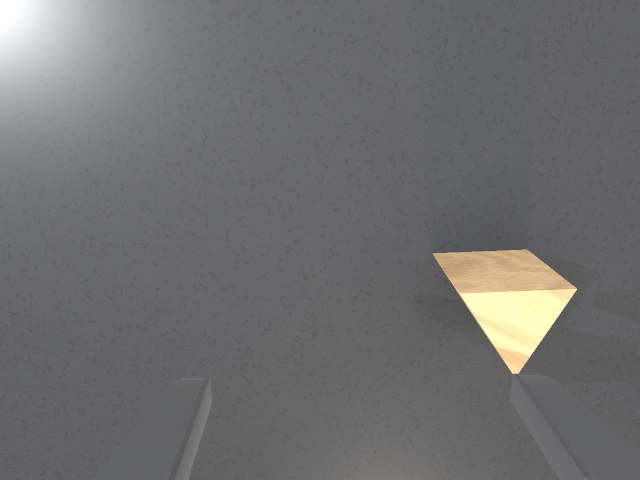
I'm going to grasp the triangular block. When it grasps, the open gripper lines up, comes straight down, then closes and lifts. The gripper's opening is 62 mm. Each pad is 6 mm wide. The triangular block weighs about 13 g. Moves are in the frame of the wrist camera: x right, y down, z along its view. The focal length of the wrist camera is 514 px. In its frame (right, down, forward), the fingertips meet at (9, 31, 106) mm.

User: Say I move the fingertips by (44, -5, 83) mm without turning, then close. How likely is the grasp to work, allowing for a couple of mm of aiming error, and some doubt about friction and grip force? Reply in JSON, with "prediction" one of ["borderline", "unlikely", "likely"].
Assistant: {"prediction": "borderline"}

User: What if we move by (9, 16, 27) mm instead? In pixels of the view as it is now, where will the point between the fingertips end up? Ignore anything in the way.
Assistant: (387, 418)

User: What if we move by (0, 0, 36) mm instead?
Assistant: (351, 350)

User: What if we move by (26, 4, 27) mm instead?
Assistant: (455, 372)

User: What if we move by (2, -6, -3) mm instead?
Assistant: (371, 363)
